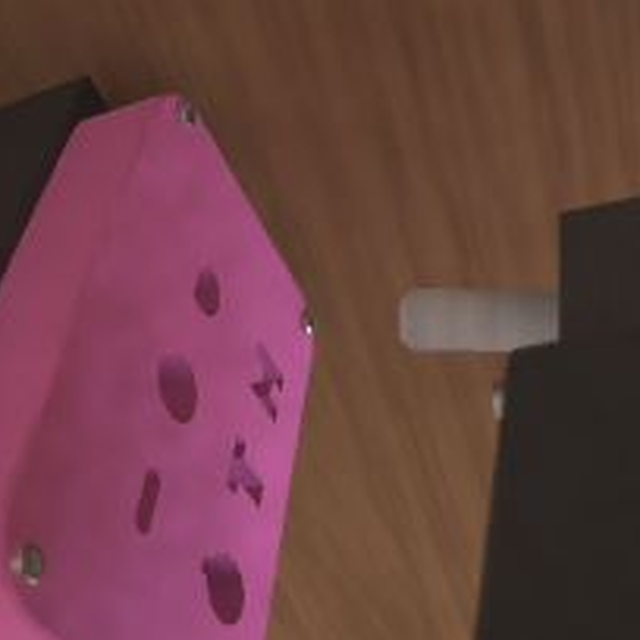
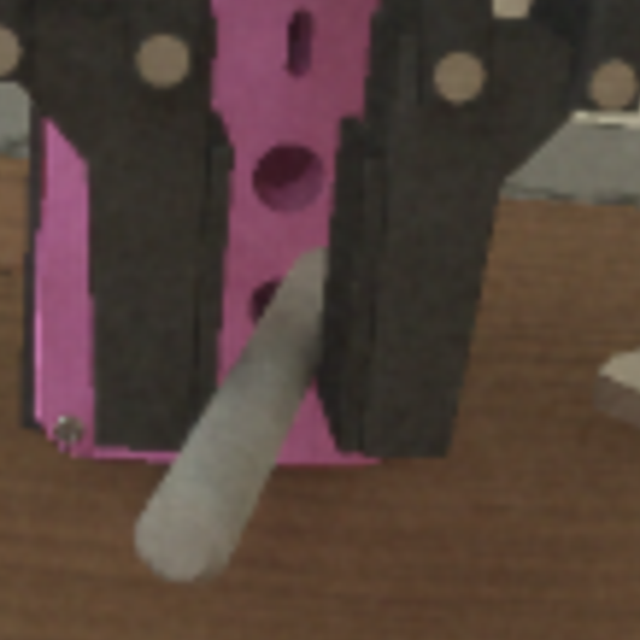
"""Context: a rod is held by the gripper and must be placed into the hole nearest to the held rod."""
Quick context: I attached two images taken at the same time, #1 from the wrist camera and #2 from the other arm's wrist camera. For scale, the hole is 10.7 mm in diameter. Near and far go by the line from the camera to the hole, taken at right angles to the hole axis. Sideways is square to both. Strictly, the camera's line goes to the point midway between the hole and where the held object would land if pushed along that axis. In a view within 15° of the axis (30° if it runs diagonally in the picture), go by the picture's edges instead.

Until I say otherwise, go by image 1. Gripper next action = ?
Swing the rod's back end 12° toward the top of the picture and 14° nearer to the camera, pivoting on its tip. Shift the rod 2.7 mm toward the bottom of the picture and 1.8 mm nearer to the camera. Then guide it straight in.
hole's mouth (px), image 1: [178, 386]
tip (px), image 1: [401, 319]
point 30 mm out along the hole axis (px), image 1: [373, 346]
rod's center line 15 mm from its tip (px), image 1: [514, 320]
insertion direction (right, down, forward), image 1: [-0.96, 0.18, 0.24]
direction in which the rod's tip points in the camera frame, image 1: [-1.00, 0.00, -0.01]
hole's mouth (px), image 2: [288, 178]
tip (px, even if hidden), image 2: [324, 275]
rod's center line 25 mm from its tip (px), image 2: [285, 349]
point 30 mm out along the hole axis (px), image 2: [316, 240]
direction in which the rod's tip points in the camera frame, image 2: [0.20, -0.19, 0.96]
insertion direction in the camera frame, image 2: [-0.11, -0.19, 0.98]
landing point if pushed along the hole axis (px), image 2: [292, 200]
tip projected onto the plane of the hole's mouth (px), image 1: [180, 366]
